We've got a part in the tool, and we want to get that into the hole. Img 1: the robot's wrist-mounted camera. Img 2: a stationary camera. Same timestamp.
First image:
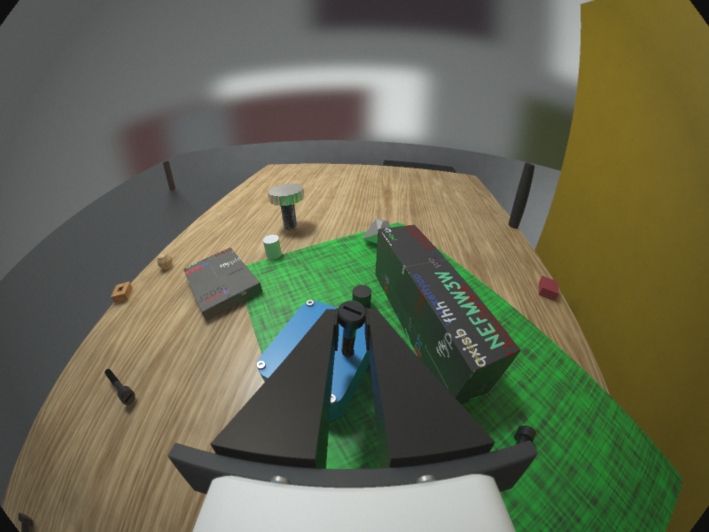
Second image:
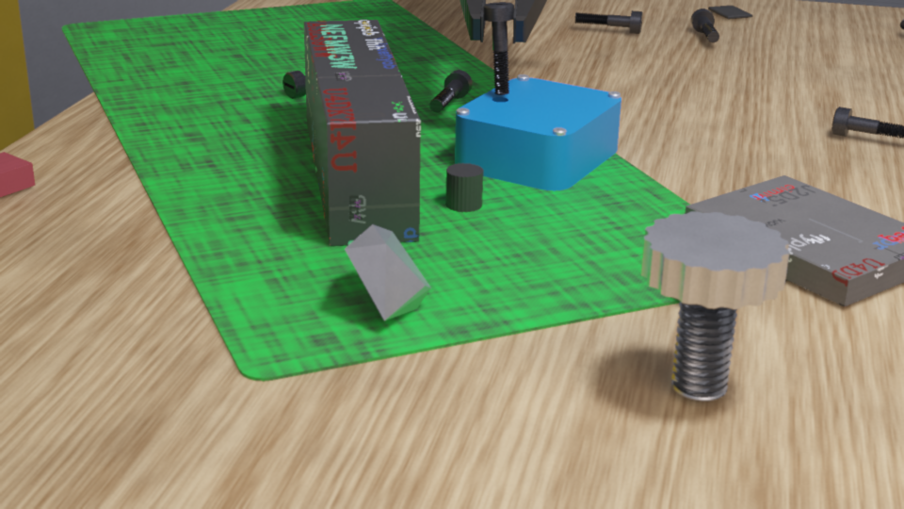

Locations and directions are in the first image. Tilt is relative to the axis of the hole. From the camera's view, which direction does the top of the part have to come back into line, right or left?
Left
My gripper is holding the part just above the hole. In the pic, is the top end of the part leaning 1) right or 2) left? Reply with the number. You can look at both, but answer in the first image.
1
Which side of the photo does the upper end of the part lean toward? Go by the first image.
The right.
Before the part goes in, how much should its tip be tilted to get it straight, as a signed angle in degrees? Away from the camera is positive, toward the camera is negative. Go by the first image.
-6°
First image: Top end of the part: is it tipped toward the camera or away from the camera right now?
toward
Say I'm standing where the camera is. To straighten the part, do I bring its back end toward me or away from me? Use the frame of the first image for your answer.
Away
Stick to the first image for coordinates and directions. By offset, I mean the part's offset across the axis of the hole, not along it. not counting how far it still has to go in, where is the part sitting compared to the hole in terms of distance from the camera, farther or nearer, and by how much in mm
nearer, 2 mm
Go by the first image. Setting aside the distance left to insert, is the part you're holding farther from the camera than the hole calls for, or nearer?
Nearer
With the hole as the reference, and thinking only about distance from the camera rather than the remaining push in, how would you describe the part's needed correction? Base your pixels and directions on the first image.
Further from the camera
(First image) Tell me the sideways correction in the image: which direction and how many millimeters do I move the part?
Right, 1 mm
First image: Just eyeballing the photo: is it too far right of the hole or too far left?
It's too far left.
